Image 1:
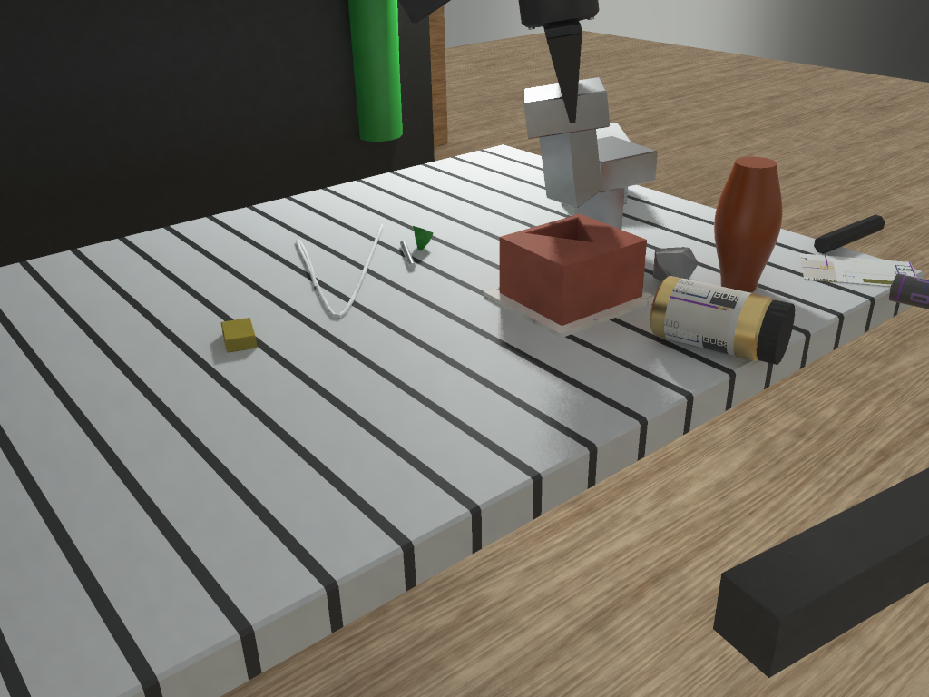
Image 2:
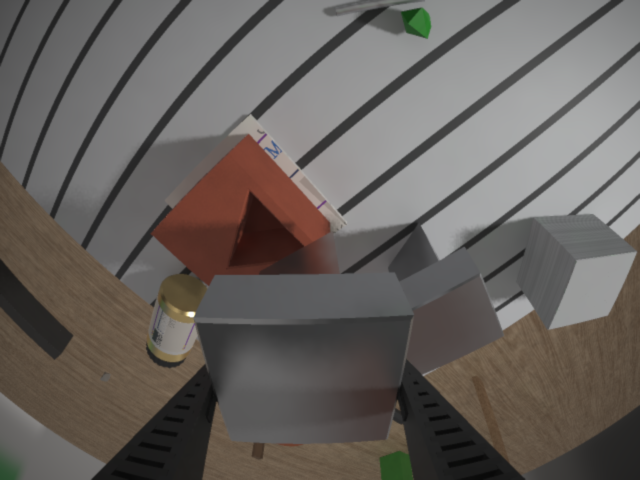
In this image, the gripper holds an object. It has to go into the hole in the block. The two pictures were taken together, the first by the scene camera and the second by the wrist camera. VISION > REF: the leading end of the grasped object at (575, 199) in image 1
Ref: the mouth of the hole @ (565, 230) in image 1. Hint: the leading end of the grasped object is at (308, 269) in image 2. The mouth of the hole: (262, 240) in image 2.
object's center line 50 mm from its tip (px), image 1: (568, 135)
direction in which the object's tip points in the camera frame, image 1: [0.16, 0.89, 0.43]
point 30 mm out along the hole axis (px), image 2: (252, 273)
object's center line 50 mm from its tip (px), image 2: (306, 329)
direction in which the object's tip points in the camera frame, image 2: [-0.02, -0.38, 0.92]
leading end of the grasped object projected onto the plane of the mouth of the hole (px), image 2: (309, 253)
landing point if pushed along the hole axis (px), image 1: (574, 218)

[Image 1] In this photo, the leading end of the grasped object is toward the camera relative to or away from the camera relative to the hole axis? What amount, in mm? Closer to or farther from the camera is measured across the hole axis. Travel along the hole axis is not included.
away, 26.1 mm

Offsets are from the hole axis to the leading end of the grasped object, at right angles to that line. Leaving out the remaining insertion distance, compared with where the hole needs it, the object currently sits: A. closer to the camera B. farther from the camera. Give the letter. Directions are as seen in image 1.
B

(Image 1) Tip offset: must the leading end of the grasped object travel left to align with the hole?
yes

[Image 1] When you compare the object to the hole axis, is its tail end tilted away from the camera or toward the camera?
away

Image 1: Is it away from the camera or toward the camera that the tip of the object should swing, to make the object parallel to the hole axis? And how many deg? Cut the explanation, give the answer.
away, 2°

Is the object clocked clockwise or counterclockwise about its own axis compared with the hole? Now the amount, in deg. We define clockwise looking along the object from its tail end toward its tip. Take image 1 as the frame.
clockwise, 39°

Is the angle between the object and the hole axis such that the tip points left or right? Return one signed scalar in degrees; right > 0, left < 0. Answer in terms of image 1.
8

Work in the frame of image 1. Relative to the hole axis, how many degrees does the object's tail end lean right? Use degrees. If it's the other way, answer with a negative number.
-8
